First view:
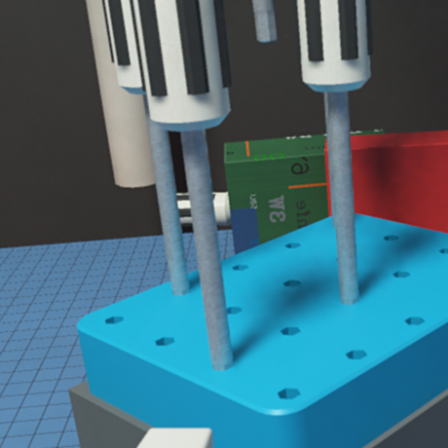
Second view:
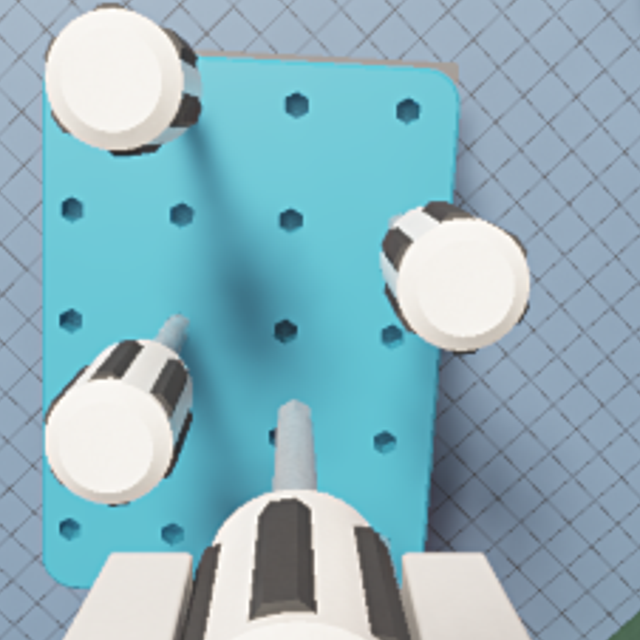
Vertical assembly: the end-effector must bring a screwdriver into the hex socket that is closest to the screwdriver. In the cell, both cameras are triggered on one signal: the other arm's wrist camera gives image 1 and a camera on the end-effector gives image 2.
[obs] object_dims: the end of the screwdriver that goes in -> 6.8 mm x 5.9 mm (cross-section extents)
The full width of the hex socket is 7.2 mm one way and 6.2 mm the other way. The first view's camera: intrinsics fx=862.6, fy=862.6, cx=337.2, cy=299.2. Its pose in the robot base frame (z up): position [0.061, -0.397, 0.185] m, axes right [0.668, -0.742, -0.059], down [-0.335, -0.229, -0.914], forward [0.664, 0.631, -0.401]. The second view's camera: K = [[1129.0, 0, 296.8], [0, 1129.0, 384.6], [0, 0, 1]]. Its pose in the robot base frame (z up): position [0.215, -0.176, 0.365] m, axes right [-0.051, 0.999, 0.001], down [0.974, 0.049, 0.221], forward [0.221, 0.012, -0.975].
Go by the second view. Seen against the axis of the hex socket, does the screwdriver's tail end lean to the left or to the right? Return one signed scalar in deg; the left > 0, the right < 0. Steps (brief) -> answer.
Tip at [294, 415]
50 mm back along its center line: [295, 488]
If it were straight, that would be at [294, 495]
The difference has a component of 1.1 px to the right
At about 6.5 px/mm, that's 1.1 / 6.5 = 0.2 mm
Its tail end leans asin(0.2 / 50) = 0° that way
So: 0
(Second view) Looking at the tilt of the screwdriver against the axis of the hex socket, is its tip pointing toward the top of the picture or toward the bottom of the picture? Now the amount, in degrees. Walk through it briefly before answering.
Tip at [294, 415]
50 mm back along its center line: [295, 488]
If it were straight, that would be at [294, 495]
The difference has a component of 7.0 px toward the top of the picture
At about 6.2 px/mm, that's 7.0 / 6.2 = 1.1 mm
Its tail end leans asin(1.1 / 50) = 1° that way, so its tip points toward the bottom of the picture
So: 1° down
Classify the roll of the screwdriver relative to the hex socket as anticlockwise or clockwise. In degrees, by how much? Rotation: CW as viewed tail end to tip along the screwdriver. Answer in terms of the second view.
3° anticlockwise
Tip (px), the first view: [267, 41]
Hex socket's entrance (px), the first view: [291, 283]
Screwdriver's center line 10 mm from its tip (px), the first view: [263, 10]
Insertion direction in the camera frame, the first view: [0.06, 0.91, 0.40]
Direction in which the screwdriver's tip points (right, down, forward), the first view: [0.08, 0.91, 0.41]
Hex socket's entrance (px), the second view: [285, 331]
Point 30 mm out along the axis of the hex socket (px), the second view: [284, 352]
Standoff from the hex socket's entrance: 88.8 mm
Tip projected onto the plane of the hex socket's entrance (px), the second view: [295, 335]
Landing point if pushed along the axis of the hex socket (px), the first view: [288, 281]
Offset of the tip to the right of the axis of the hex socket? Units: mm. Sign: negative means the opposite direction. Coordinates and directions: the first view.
-1.2
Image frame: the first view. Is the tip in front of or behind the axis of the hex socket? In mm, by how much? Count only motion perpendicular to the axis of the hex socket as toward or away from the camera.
2.5 mm behind
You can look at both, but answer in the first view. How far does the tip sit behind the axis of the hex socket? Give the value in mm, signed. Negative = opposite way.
2.5
